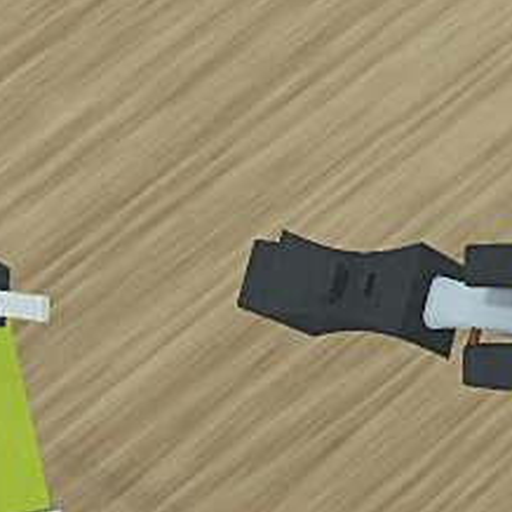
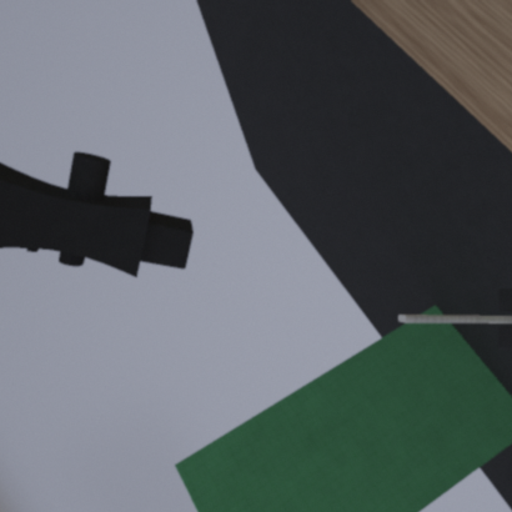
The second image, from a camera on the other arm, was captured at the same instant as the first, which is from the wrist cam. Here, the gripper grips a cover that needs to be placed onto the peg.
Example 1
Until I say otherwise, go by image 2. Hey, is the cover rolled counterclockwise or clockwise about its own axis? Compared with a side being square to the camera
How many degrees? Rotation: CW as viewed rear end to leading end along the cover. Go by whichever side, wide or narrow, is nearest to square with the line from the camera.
Clockwise, 14 degrees

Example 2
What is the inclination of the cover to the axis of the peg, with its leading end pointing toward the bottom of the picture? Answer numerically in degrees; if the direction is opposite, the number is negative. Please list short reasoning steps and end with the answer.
Leading end at [188, 243]
30 mm back along its center line: [29, 212]
If it were straight, that would be at [28, 235]
The difference has a component of 22.0 px toward the top of the picture
At about 4.97 px/mm, that's 22.0 / 4.97 = 4.4 mm
Its rear end leans asin(4.4 / 30) = 8° that way, so its leading end points toward the bottom of the picture
=> 8

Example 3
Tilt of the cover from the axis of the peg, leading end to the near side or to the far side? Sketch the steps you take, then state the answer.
If it were straight, the cover would be seen about 88° from end-on
It's seen about 85° from end-on
Its rear end leans 88 - 85 = 3° to the near side, so its leading end points to the far side
=> Far side

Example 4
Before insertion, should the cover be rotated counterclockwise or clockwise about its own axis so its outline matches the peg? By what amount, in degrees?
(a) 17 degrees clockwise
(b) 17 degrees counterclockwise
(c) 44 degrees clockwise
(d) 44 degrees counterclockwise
b

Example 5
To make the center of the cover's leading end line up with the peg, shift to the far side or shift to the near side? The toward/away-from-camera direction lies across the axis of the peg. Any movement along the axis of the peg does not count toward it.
Near side

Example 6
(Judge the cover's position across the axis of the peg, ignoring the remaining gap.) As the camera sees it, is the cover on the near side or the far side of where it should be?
the far side
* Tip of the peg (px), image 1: [44, 309]
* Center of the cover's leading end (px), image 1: [260, 279]
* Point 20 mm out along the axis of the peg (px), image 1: [97, 316]
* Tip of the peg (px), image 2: [402, 318]
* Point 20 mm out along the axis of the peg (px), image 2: [320, 317]
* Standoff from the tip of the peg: 48.3 mm
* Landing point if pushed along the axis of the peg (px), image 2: [392, 255]
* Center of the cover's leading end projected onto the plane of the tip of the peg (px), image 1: [115, 268]

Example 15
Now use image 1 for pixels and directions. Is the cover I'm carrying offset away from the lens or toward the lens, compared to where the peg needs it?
It's offset away from the lens.

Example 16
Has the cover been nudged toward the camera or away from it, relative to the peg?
Away from it
